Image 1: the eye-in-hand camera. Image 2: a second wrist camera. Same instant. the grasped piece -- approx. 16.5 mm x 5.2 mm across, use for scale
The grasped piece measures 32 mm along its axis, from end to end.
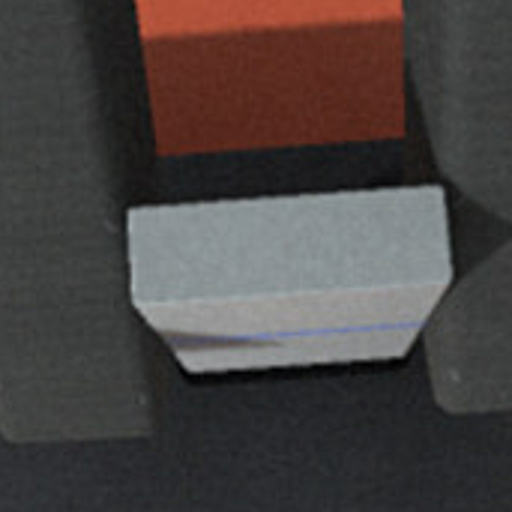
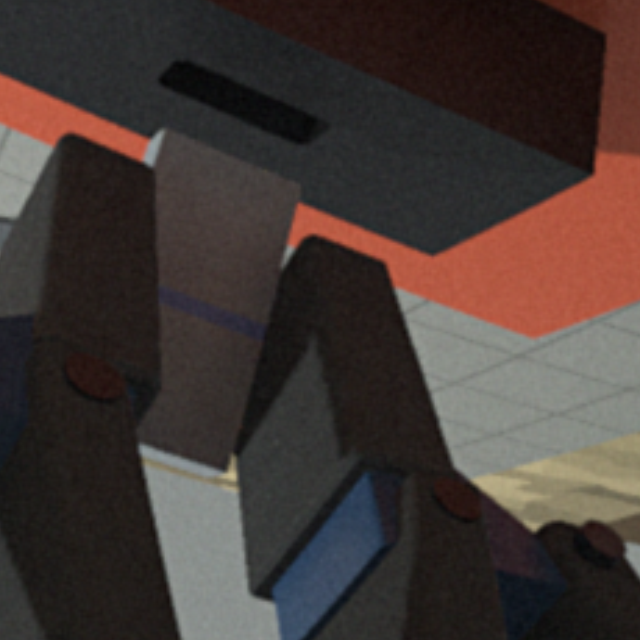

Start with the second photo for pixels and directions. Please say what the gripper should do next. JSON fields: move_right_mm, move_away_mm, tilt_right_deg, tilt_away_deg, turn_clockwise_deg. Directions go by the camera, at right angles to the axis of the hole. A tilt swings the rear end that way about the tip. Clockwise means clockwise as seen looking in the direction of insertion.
{"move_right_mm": 0.1, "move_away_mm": -0.8, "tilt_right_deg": 0, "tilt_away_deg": 0, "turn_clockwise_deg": 0}
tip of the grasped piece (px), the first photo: (294, 330)
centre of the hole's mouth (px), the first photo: (293, 332)
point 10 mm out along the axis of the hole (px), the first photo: (291, 314)
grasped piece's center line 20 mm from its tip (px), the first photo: (291, 285)
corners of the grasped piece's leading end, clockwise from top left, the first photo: (184, 303), (399, 288), (405, 355), (187, 371)
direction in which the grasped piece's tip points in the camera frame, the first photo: [0.07, 0.21, 0.98]
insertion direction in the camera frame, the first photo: [0.07, 0.21, 0.98]
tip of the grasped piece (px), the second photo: (225, 164)
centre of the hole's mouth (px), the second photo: (243, 103)
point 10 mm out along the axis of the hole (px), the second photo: (221, 184)
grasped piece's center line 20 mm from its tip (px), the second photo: (176, 336)
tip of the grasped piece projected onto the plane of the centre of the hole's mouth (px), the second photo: (241, 106)
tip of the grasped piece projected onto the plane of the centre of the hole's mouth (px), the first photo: (295, 342)
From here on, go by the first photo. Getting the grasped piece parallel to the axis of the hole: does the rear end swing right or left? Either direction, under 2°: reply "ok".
ok
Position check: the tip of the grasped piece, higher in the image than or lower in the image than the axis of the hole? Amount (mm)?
0.8 mm lower
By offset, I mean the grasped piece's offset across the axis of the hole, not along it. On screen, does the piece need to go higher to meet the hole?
Yes
